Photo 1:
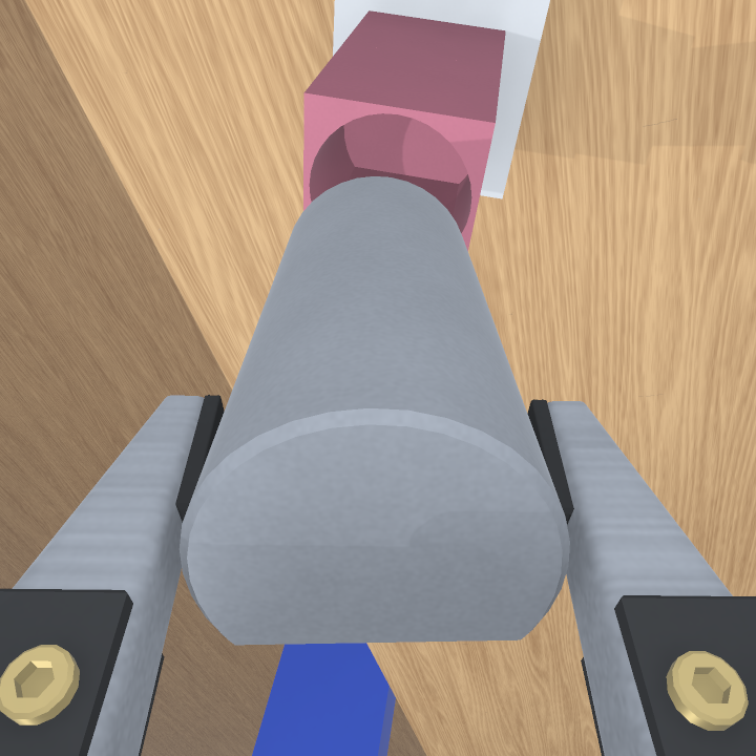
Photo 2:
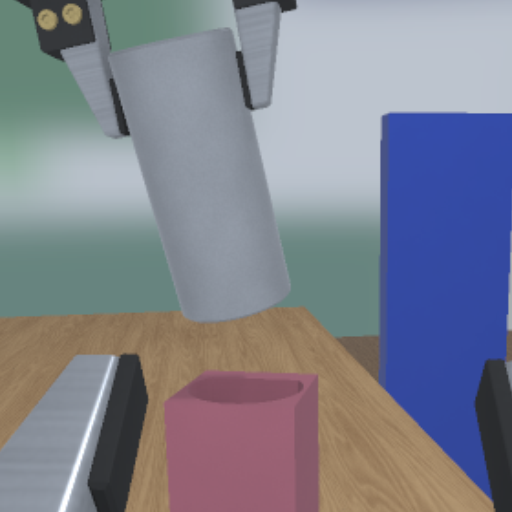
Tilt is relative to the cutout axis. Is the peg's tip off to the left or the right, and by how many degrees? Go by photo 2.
The right, 12°
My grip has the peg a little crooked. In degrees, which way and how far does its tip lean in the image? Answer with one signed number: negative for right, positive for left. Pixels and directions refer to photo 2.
-12°
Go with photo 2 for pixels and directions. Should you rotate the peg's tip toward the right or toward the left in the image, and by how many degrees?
Toward the left, 12°
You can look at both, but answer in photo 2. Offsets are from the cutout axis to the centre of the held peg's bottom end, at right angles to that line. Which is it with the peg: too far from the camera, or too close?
Too far from the camera, 1 mm.
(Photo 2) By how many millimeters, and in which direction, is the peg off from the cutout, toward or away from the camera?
1 mm away from the camera
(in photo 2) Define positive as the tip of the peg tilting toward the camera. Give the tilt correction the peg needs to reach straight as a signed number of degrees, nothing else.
10
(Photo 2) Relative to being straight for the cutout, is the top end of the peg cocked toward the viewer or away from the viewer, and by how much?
Toward the viewer, 10°
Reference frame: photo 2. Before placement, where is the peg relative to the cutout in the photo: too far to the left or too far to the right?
It's too far to the left.
